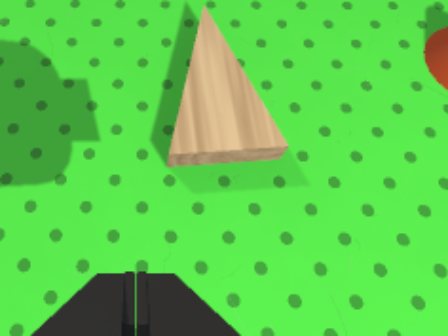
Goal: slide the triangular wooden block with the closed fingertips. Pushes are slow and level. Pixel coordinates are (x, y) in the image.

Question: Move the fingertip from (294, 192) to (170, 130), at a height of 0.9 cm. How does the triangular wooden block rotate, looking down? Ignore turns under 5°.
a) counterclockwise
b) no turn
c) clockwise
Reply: c
